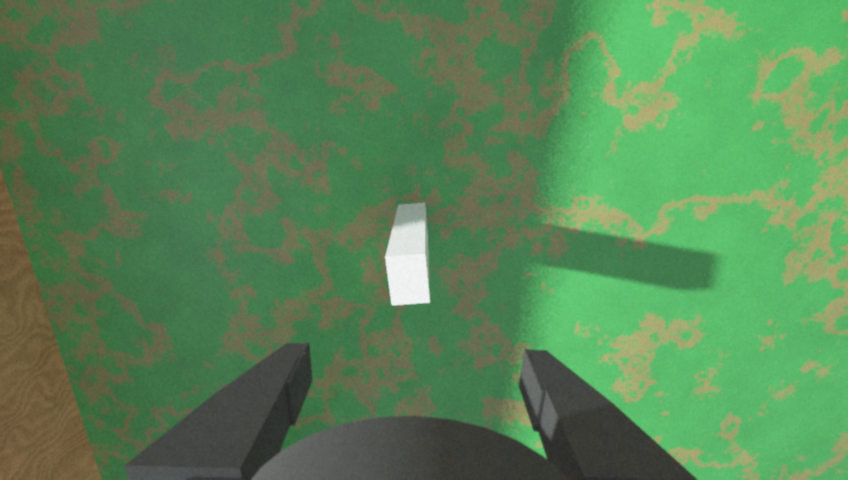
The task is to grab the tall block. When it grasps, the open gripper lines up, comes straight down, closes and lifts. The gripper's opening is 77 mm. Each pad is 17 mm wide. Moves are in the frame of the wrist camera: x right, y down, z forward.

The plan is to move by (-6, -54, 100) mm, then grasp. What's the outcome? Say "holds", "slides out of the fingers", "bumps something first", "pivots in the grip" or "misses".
misses
